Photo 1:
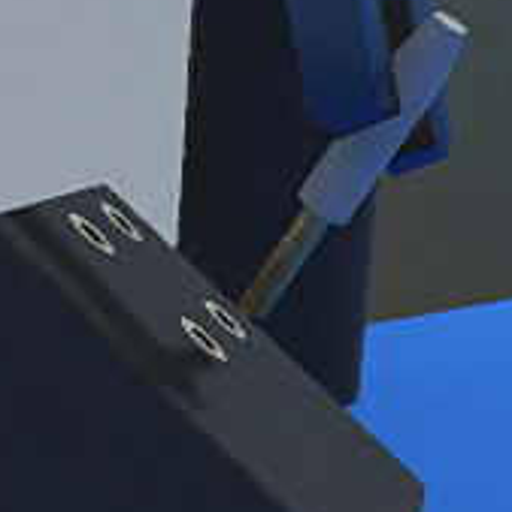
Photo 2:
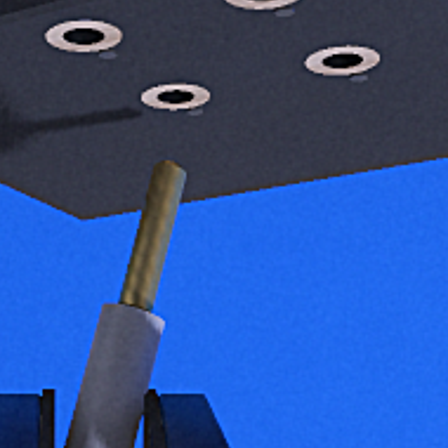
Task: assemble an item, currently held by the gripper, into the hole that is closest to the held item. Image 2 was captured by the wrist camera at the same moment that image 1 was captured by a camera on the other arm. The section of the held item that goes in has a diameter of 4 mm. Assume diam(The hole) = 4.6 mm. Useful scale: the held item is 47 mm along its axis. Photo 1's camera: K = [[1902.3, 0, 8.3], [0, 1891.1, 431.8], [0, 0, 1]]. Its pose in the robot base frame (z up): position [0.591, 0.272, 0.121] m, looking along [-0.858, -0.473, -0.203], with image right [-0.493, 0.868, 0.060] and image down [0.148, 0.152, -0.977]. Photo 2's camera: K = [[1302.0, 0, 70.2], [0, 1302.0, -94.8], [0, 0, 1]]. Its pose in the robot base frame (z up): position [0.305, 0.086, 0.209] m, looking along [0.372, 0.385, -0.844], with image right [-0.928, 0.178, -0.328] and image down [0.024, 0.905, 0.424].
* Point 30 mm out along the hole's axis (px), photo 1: [357, 178]
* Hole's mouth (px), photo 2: [175, 96]
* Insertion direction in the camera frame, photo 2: [0.00, -0.87, 0.49]
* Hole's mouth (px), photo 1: [203, 339]
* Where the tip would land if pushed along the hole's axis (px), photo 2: [169, 104]
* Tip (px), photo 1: [250, 311]
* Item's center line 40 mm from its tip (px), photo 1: [419, 68]
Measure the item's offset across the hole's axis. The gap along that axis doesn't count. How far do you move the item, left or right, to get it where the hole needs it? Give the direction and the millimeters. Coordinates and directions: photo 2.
0.8 mm right
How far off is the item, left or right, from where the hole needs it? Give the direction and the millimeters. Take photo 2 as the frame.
0.8 mm left
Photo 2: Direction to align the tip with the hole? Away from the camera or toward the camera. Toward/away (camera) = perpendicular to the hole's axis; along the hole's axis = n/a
Toward
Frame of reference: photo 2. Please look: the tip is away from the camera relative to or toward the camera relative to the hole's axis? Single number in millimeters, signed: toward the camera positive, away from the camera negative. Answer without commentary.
-2.7
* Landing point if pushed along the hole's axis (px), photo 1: [212, 351]
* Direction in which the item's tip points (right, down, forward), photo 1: [-0.46, 0.73, 0.51]
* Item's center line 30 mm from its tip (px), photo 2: [105, 423]
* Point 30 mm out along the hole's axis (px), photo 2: [186, 357]
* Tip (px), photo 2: [171, 165]
